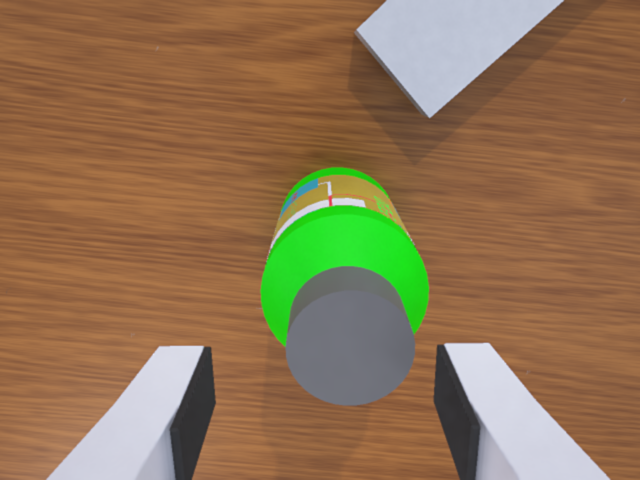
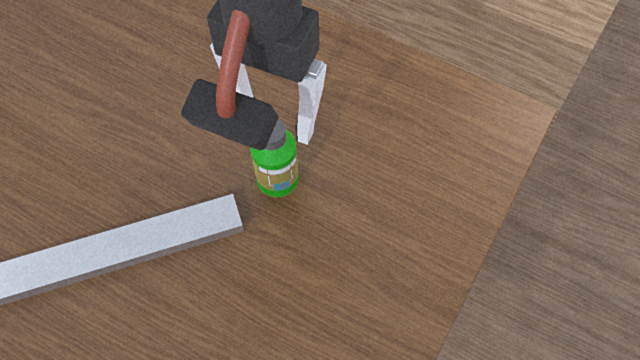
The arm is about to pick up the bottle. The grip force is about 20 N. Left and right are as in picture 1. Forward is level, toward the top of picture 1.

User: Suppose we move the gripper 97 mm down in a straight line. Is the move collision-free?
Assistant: No
